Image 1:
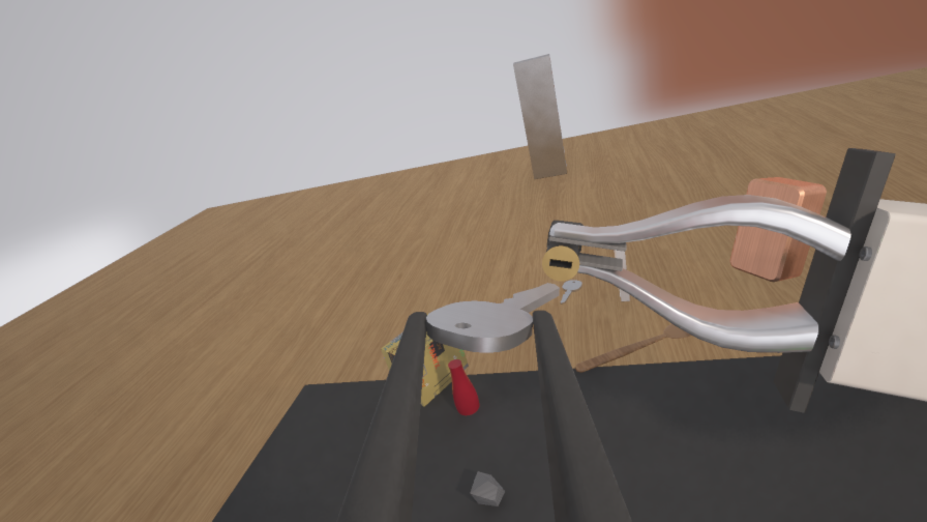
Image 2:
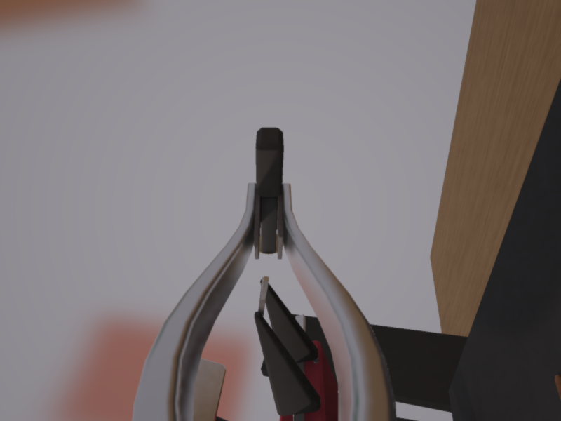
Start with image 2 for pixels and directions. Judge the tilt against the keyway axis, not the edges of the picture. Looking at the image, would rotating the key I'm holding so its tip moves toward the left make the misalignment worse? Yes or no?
No
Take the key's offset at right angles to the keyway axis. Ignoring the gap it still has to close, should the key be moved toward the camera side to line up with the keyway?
Yes
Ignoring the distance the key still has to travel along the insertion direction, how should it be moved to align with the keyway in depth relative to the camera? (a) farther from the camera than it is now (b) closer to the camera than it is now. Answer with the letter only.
b
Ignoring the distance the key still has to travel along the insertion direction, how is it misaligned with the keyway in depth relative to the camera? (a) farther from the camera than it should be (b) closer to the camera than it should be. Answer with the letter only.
a
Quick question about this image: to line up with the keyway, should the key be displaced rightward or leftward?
It should be displaced rightward.
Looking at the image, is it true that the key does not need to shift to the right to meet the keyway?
No
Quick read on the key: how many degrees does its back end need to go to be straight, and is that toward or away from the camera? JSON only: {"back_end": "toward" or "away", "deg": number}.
{"back_end": "toward", "deg": 21}
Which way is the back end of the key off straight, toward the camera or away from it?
Away from the camera, by 21°.
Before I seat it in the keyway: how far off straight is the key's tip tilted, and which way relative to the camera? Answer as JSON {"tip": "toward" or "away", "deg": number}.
{"tip": "toward", "deg": 21}
